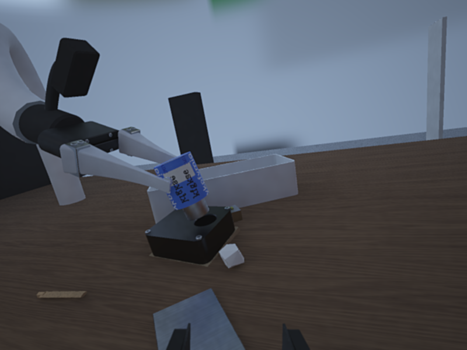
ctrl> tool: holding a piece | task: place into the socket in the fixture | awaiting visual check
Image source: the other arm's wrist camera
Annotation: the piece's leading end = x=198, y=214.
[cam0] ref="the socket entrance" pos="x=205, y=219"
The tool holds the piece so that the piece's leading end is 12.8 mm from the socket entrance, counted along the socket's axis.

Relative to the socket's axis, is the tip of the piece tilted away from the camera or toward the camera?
toward
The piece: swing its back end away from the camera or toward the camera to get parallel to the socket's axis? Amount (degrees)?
toward, 8°
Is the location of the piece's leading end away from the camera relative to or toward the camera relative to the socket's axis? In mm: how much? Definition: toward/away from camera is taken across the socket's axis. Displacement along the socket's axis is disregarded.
Can't tell exactly from this view: probably between 14.0 mm toward and 2.0 mm toward. I'd look again from closer, or from another side.
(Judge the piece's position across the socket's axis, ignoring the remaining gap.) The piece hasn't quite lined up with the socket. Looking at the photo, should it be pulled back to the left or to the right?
It should be pulled back to the right.
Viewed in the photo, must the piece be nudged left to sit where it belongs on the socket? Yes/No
No
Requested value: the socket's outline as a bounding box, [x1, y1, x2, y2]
[194, 214, 216, 226]
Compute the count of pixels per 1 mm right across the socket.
0.8
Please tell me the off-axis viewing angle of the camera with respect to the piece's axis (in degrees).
74°
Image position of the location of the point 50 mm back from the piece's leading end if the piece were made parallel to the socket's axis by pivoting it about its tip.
x=187, y=174
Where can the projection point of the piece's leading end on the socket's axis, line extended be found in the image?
x=202, y=210
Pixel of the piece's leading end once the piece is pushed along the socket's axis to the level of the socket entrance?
x=201, y=224
